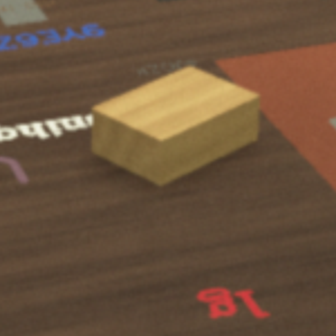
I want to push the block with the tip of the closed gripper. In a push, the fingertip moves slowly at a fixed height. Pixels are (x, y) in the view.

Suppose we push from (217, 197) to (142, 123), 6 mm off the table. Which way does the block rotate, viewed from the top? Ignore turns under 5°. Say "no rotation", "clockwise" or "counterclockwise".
clockwise
